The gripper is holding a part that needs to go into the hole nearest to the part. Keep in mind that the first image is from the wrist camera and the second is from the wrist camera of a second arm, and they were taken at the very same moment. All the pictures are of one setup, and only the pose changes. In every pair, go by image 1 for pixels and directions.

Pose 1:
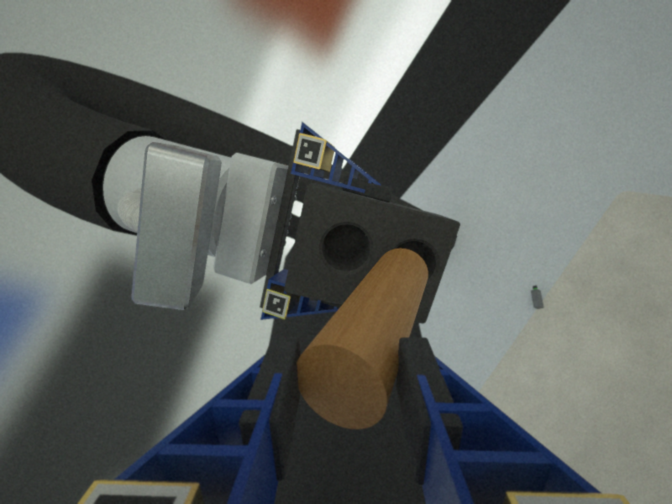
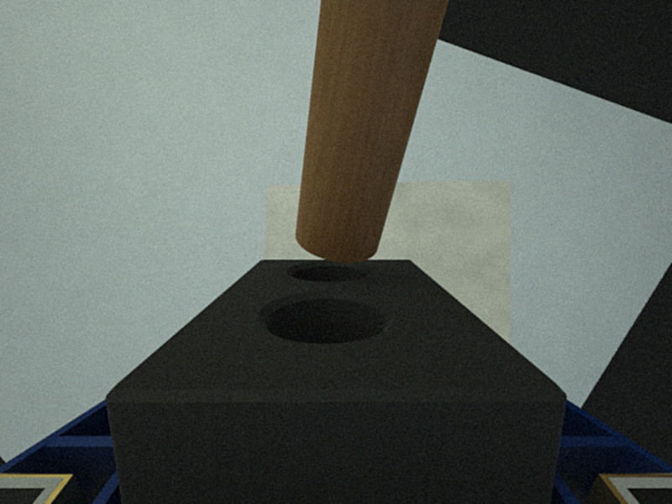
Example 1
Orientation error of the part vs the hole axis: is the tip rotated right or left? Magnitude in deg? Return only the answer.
right, 23.0 degrees
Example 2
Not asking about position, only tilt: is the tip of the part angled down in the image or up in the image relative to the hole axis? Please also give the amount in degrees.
up, 4.2 degrees
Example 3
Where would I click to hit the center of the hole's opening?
(412, 265)
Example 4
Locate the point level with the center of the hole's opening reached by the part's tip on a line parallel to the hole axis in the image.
(397, 265)
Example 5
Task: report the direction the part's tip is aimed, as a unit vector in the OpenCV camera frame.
[0.39, -0.30, 0.87]

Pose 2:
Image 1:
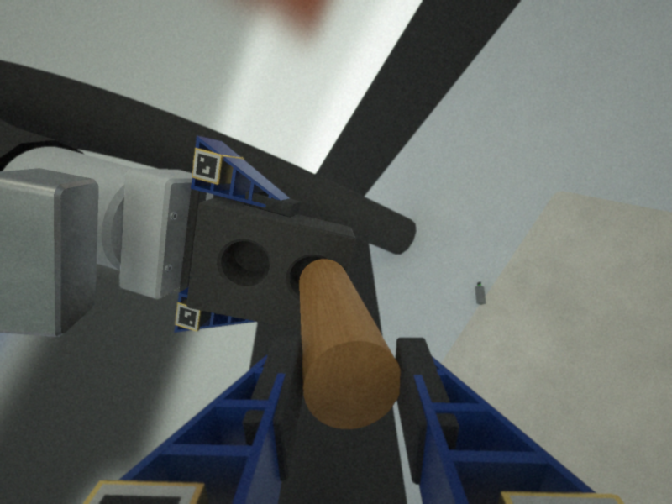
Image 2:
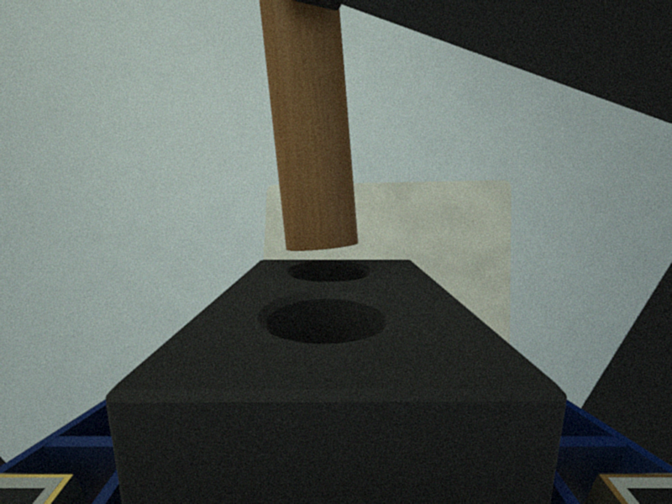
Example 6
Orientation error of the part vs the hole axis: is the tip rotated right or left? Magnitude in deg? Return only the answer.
left, 4.8 degrees
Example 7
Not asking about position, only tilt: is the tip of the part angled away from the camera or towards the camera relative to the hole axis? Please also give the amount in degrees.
away, 4.2 degrees
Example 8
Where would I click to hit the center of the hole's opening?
(312, 279)
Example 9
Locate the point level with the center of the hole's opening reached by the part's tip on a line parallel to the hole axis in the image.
(323, 277)
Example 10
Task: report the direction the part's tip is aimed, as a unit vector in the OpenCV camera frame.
[-0.13, -0.22, 0.97]

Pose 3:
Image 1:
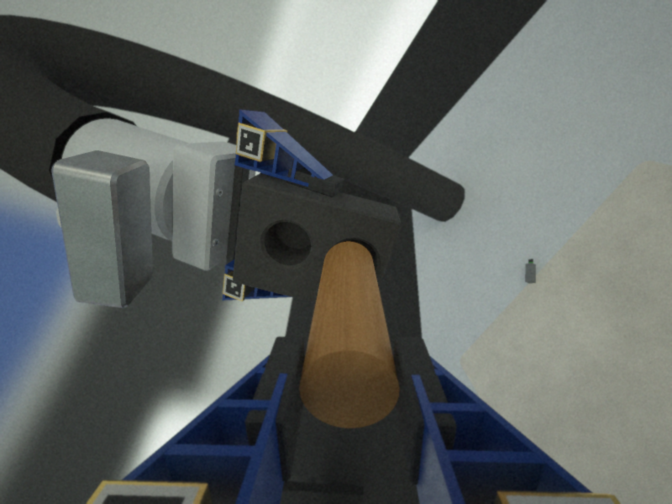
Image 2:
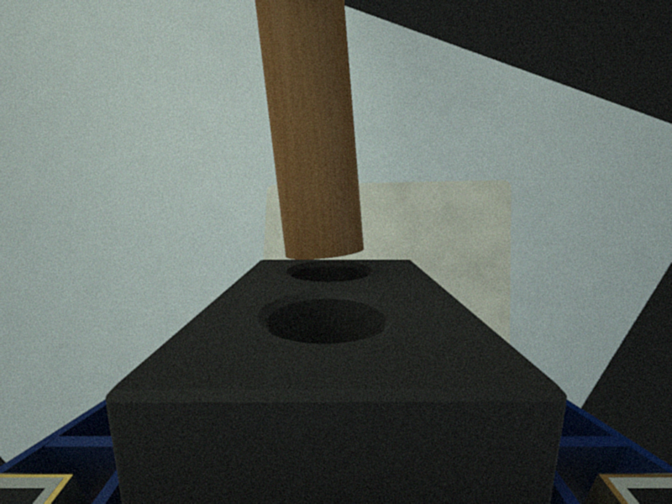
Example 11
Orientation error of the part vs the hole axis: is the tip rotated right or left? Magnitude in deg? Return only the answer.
left, 2.7 degrees
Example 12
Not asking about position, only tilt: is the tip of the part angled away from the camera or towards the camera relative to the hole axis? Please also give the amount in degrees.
away, 4.9 degrees
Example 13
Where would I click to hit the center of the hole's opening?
(353, 262)
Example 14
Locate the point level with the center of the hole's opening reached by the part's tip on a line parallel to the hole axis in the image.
(349, 259)
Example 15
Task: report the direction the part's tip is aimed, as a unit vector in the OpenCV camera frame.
[0.04, -0.35, 0.94]
